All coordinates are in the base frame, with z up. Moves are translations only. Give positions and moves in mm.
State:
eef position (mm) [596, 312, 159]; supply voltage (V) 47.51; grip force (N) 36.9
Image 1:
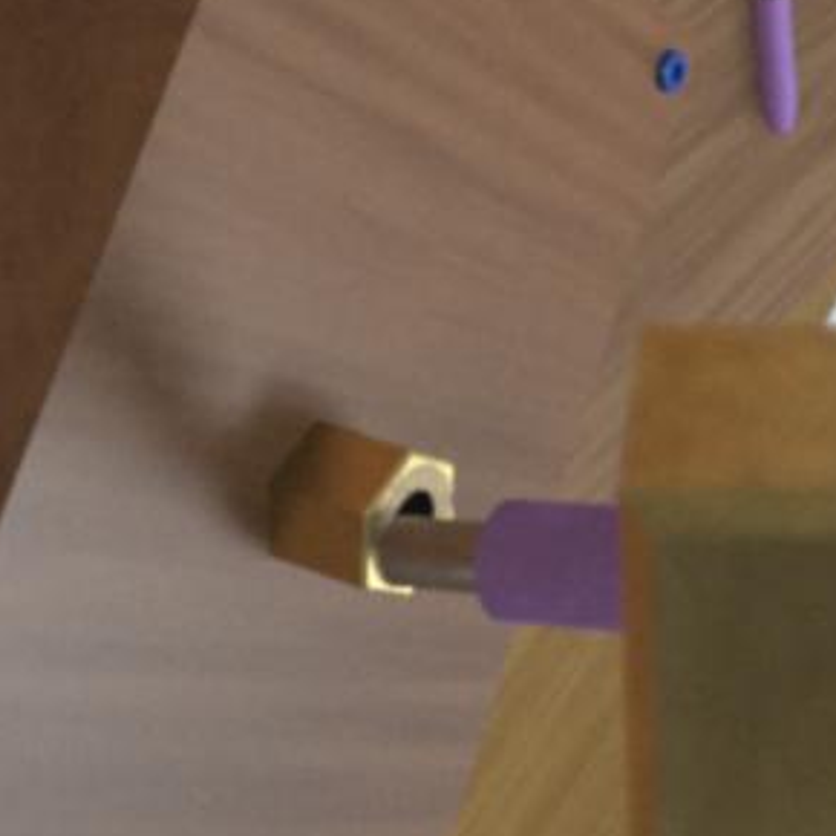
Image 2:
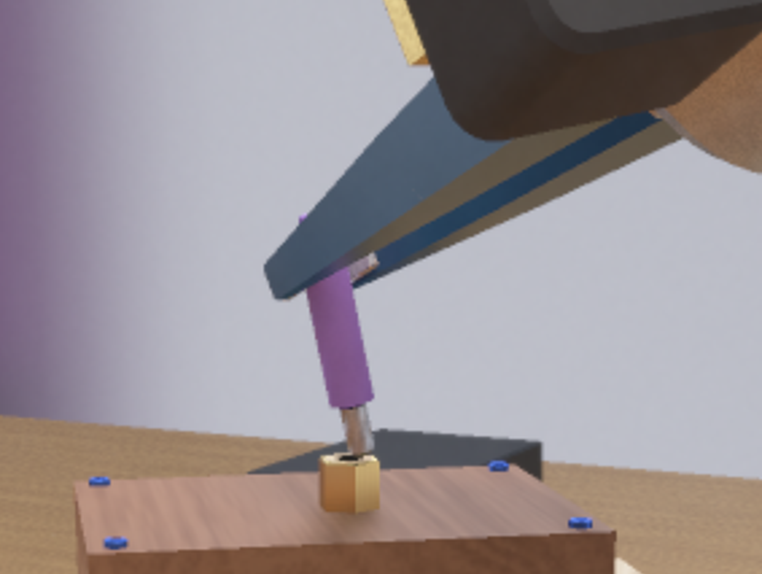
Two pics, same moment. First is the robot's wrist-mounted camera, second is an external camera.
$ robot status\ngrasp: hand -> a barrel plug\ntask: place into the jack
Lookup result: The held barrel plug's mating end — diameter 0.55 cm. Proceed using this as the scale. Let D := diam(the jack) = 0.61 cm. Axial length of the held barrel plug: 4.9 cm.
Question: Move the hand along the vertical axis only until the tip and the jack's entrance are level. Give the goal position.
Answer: [596, 312, 157]

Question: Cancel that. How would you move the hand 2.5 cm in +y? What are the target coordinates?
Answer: [596, 337, 159]
